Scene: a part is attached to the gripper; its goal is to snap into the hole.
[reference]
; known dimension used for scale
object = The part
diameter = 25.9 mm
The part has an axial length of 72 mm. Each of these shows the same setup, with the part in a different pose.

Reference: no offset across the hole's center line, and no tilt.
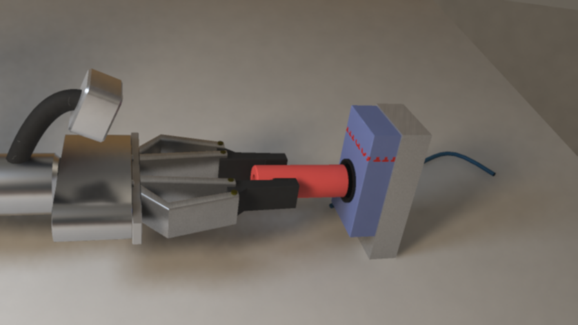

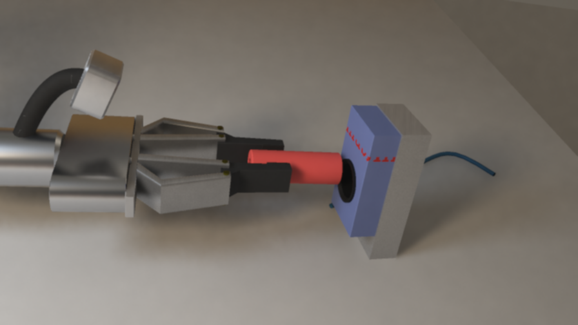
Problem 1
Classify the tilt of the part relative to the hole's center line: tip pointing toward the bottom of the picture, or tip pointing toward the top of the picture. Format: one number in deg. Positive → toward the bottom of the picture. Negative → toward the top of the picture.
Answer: 2.2

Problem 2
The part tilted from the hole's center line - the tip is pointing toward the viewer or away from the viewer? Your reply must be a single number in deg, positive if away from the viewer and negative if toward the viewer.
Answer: -3.5
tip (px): (337, 168)

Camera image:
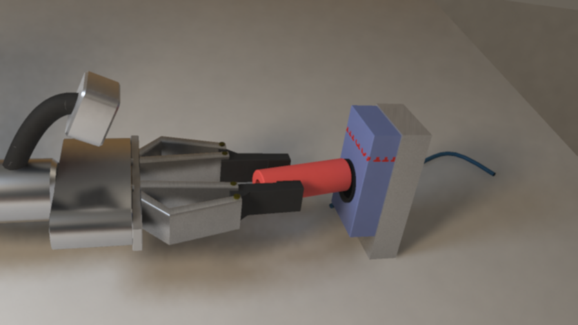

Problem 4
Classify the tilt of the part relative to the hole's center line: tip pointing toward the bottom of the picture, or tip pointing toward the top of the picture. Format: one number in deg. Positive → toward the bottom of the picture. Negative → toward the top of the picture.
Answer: -7.1

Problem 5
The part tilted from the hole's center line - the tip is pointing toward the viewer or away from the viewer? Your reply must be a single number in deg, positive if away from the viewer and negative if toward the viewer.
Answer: 7.7
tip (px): (342, 174)

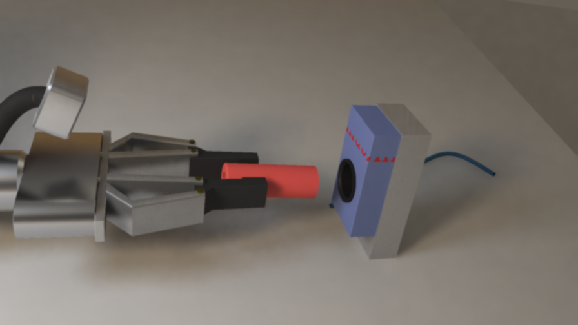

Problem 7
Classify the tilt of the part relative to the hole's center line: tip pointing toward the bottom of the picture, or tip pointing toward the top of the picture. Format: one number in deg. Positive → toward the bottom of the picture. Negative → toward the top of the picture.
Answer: 2.2

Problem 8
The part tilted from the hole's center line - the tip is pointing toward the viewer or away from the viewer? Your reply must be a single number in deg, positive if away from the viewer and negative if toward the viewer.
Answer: 1.0
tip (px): (313, 182)

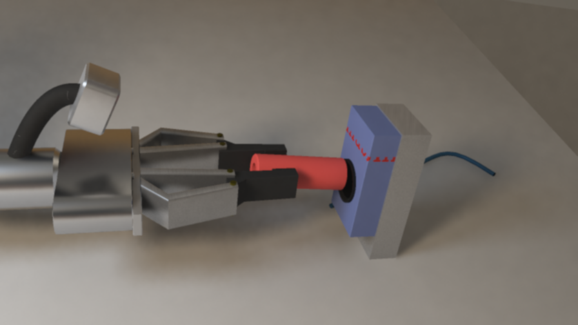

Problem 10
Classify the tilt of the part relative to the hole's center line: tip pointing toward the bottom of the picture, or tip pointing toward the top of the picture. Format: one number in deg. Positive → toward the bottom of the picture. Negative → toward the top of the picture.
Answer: 2.7

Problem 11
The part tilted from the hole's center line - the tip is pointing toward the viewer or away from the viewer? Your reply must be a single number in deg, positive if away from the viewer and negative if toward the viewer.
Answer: 2.1
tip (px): (340, 173)

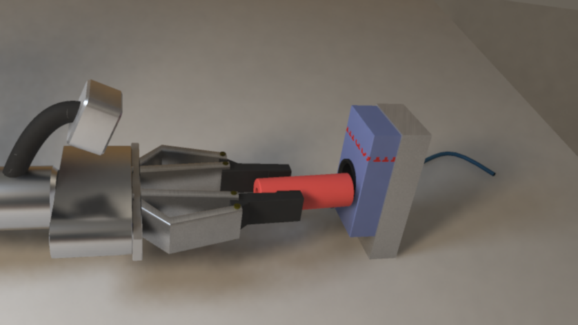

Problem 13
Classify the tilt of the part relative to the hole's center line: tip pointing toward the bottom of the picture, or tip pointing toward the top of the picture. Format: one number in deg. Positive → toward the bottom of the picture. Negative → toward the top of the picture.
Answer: -2.6
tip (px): (347, 189)

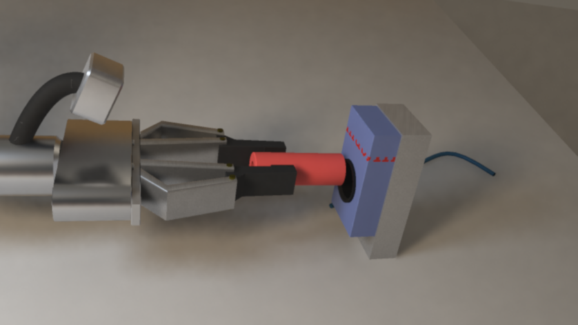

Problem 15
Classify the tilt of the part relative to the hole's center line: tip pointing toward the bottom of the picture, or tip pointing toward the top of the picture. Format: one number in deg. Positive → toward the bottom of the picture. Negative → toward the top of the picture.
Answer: 0.9

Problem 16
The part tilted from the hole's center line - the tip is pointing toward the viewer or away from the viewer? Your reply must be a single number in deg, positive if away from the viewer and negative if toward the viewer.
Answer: -0.4
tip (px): (339, 169)

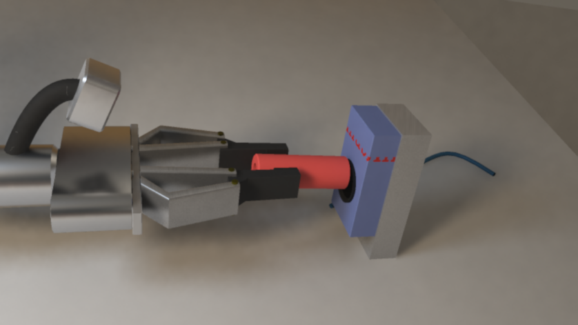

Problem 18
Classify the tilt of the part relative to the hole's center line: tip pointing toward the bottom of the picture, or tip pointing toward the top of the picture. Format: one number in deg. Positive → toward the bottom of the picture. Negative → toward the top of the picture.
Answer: 1.6

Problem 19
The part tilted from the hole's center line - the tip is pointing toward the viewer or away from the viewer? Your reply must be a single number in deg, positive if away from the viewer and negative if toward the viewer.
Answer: 0.4
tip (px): (343, 172)
